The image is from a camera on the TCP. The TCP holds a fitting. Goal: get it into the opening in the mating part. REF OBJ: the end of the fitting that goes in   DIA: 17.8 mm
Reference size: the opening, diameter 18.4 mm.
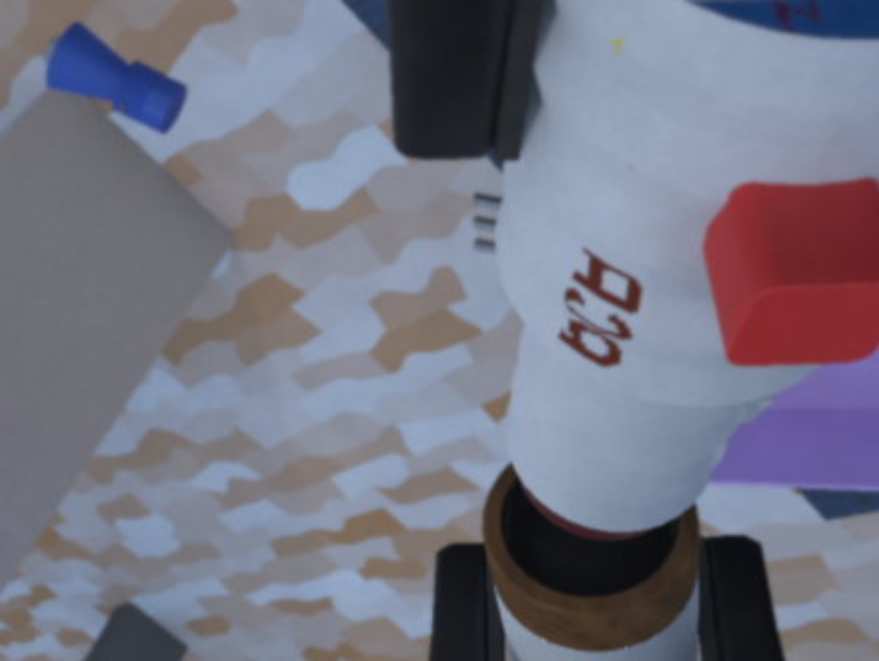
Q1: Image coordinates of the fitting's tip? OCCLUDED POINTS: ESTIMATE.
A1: x=598, y=463
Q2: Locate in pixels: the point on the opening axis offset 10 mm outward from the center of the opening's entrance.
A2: x=582, y=466
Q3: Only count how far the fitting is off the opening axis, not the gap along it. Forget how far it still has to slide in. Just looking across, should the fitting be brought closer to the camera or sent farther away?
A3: closer
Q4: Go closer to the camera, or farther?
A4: Closer.
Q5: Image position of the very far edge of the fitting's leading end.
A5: x=593, y=393
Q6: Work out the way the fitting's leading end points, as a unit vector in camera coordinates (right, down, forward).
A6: [0.03, 0.53, 0.85]
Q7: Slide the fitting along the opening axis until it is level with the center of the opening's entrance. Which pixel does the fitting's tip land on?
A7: x=602, y=503
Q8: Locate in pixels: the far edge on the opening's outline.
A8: x=581, y=449
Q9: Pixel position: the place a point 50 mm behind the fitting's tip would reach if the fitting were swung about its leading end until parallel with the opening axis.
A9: x=563, y=91
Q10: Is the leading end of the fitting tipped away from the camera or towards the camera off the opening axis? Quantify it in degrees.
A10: Away, 10°
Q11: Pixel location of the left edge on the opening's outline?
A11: x=504, y=523
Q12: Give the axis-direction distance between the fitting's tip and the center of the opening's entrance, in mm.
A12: 7.7 mm
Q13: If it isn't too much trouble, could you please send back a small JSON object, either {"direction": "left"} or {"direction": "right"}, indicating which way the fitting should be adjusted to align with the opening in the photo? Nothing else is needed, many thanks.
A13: {"direction": "left"}
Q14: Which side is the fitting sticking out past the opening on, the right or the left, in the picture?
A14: right
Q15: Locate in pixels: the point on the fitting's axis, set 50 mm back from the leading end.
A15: x=703, y=167
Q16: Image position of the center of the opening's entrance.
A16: x=588, y=518
